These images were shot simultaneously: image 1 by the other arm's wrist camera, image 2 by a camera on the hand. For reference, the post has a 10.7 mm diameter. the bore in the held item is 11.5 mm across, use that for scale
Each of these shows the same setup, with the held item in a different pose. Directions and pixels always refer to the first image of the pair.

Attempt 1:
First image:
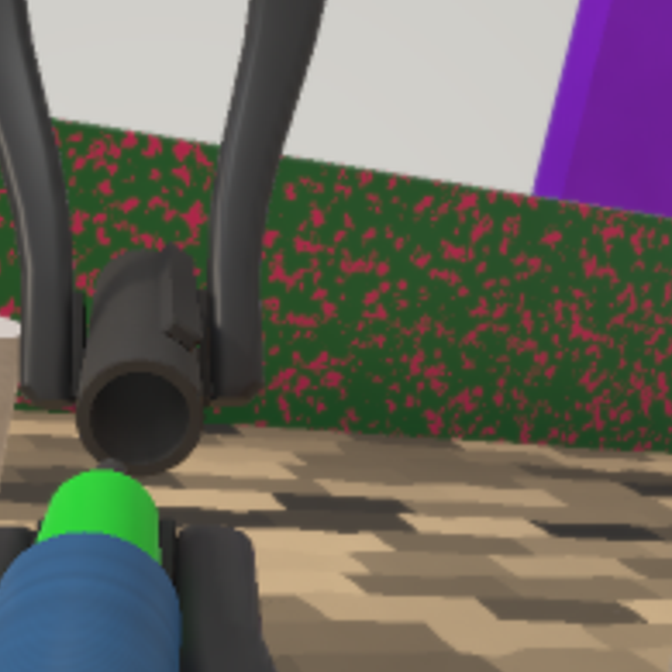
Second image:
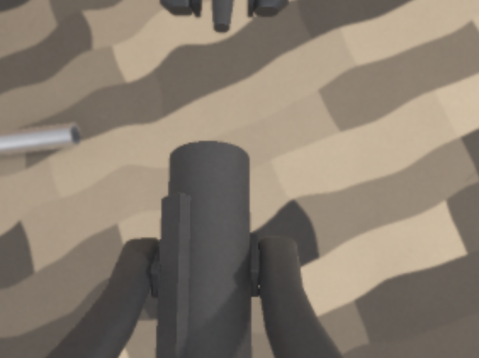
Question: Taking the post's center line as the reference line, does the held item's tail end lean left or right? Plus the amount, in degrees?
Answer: Left, 2.1 deg
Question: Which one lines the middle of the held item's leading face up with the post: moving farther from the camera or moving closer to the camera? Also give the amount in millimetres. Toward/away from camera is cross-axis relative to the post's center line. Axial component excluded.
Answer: Closer, 3 mm
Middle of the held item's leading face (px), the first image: [139, 419]
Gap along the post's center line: 25 mm

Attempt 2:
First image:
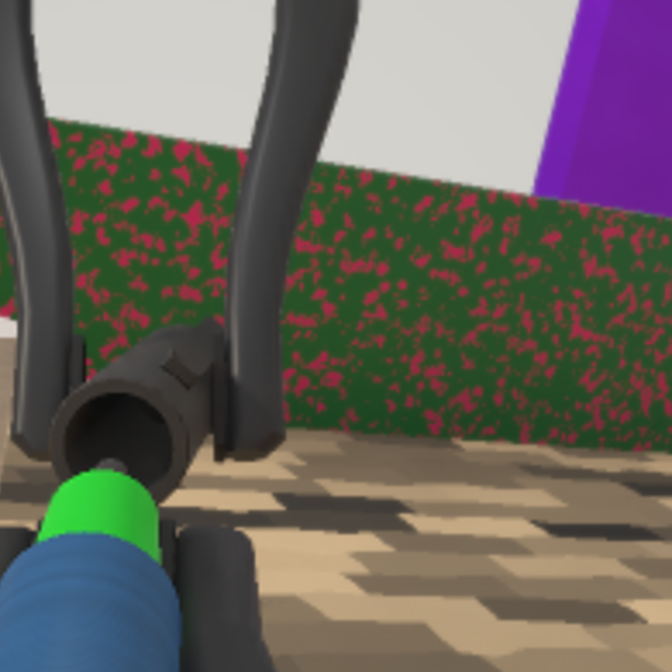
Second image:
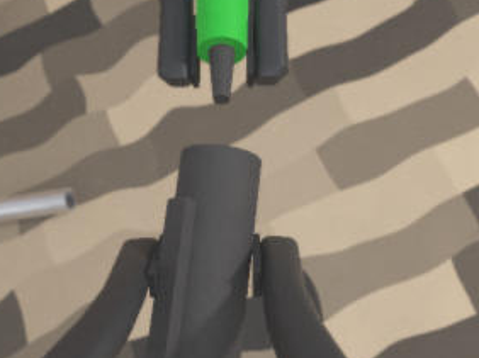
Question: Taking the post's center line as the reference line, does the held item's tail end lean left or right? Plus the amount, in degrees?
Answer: Right, 8.4 deg
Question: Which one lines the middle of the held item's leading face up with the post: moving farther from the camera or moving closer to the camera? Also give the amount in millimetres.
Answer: Closer, 1 mm
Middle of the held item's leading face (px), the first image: [118, 447]
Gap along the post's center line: 11 mm

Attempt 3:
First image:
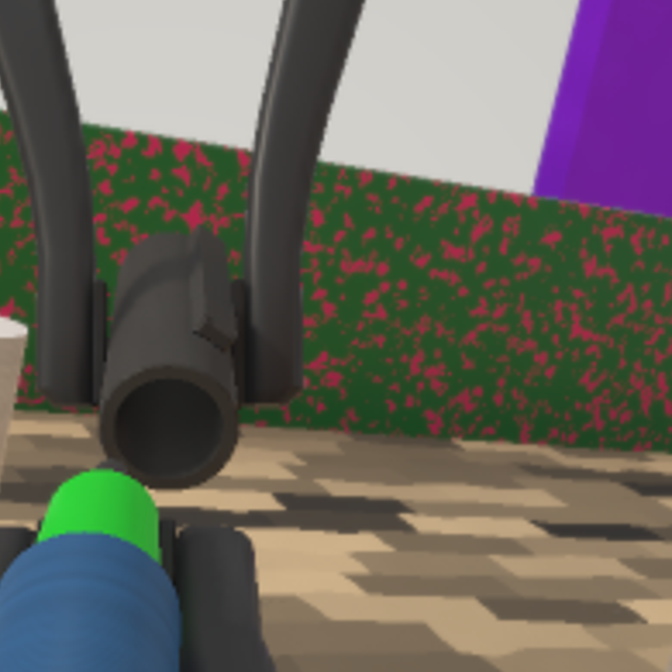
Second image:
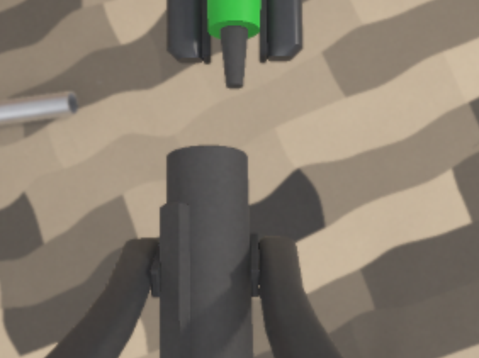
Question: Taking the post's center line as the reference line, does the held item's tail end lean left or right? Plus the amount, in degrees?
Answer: Left, 1.4 deg
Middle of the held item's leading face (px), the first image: [168, 429]
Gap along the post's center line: 13 mm

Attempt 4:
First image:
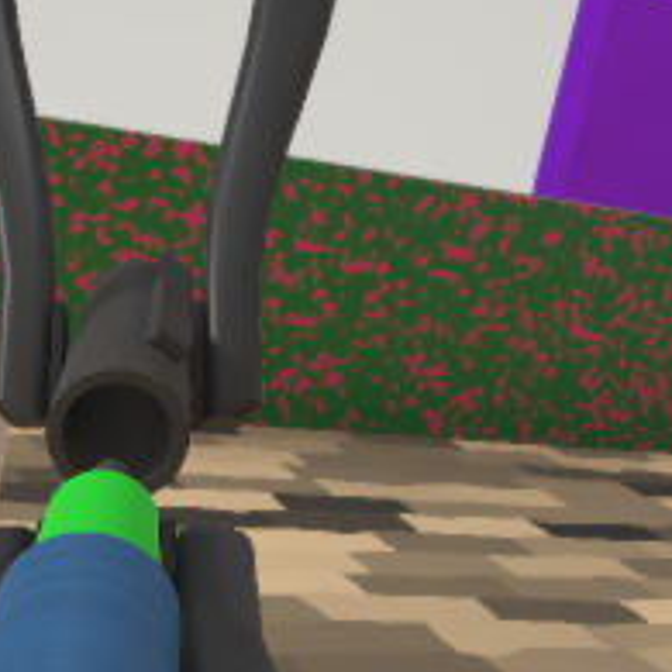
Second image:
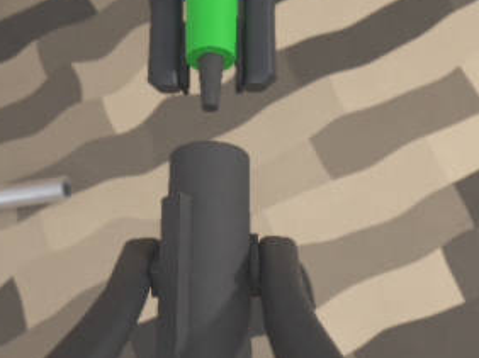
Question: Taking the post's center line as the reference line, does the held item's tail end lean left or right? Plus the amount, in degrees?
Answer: 0.0 deg
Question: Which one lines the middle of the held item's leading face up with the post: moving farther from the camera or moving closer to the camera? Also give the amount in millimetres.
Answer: 0 mm
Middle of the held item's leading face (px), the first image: [117, 436]
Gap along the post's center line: 10 mm

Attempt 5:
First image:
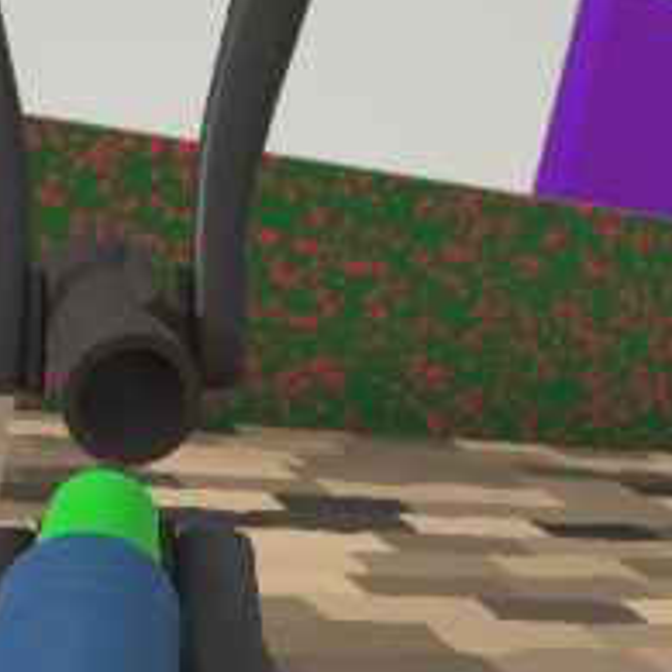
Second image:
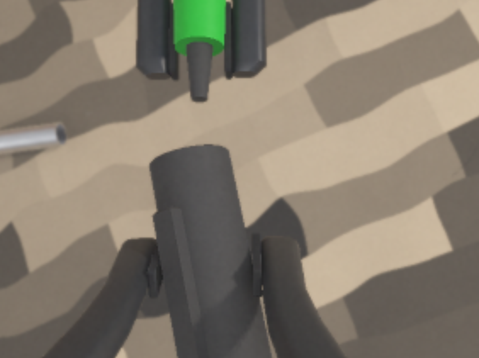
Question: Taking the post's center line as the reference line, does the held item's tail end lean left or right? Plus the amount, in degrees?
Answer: Left, 10.8 deg
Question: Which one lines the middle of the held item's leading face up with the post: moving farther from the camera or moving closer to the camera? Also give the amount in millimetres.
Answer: Farther, 3 mm
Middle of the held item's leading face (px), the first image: [132, 400]
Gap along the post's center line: 12 mm
